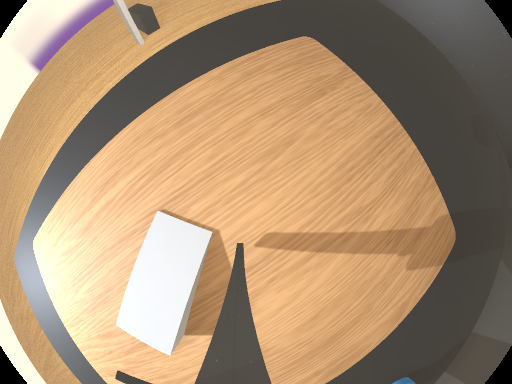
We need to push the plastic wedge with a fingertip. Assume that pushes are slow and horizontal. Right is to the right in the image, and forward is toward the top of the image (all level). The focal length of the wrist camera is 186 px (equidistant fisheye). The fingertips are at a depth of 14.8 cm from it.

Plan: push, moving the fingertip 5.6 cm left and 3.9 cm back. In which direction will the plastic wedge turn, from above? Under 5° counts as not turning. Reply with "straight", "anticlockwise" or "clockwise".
anticlockwise
